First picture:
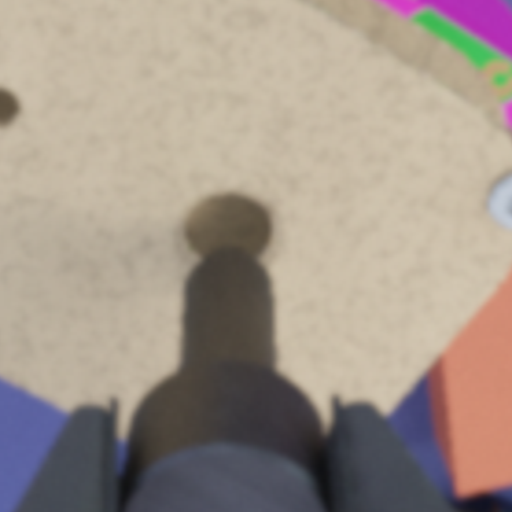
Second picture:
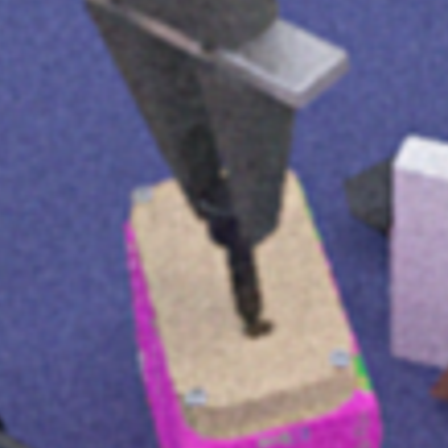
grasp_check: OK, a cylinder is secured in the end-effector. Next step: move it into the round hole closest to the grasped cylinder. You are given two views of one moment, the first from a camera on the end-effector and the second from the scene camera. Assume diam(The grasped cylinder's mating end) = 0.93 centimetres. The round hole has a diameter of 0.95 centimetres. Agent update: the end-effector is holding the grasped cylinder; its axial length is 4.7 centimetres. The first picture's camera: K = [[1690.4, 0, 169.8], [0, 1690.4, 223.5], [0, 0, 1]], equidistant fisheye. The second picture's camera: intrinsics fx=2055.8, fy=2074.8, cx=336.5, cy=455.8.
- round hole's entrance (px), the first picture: [229, 235]
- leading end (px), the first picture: [229, 266]
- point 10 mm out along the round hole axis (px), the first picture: [233, 287]
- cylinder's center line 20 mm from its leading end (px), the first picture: [227, 364]
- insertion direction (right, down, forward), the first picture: [-0.01, -0.51, 0.86]
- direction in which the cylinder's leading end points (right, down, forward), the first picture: [0.04, -0.43, 0.90]
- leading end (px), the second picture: [251, 321]
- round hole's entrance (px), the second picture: [257, 326]
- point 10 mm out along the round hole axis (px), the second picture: [252, 302]
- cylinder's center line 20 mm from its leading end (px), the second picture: [242, 269]
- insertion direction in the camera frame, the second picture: [0.13, 0.65, 0.75]
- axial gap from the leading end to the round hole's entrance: 3.3 mm
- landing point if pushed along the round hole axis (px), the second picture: [253, 329]
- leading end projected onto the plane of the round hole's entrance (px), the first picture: [228, 249]
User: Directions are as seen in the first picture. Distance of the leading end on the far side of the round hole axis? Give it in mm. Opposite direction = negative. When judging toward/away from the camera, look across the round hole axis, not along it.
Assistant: +1.7
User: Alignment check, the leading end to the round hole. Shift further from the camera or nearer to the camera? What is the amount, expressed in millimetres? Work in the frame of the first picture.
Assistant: 1.7 mm nearer
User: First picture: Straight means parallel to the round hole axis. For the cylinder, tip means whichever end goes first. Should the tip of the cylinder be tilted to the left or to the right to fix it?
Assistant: The tip should be tilted to the left.
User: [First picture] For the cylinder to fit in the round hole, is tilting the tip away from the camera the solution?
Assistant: No
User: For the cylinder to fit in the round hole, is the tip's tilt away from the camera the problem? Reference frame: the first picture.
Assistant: Yes
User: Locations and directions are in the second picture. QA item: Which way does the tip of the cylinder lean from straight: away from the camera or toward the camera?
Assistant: The tip leans 5° toward the camera.
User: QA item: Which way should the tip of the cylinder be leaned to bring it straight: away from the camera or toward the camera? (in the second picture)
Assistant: The tip should be leaned 5° away from the camera.
